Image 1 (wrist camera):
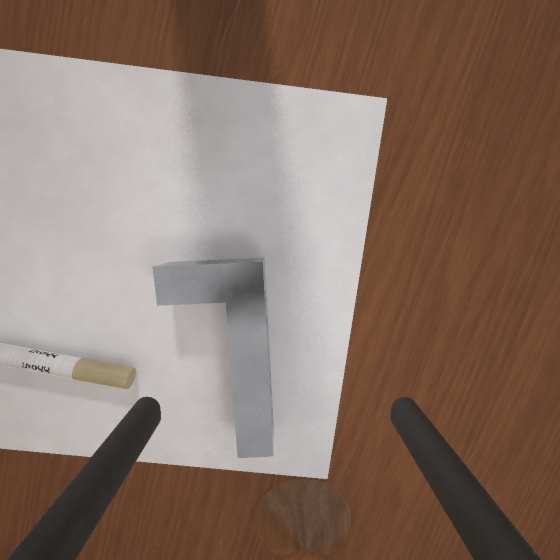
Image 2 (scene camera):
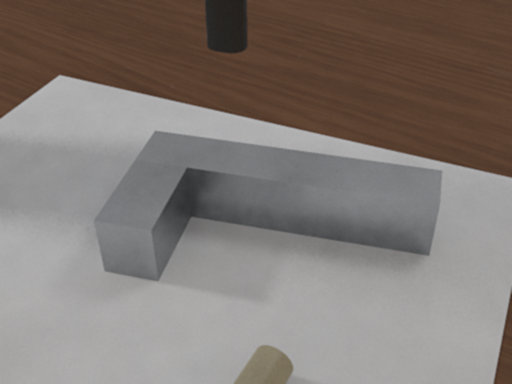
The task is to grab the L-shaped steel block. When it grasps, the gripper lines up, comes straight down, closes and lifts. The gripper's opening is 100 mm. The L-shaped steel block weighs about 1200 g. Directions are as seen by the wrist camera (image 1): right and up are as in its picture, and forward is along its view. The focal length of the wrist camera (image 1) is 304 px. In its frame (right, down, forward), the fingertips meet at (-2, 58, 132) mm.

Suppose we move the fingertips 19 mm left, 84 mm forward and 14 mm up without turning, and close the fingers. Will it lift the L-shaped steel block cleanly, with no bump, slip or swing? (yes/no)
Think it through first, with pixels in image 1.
Open fingertips: (179, 340) and (320, 341)
Their height above the table: 22 mm
Way in: clear.
The fingers overlap it by 9 mm from their tips.
Width at the pads: 26 mm
Once gripped, the pads press on it head-on.
Weight: about 1200 g
Center of mass: (238, 338), 9 mm horizontally from the middle of where it's gripped
The pads can hold that.
Answer: yes
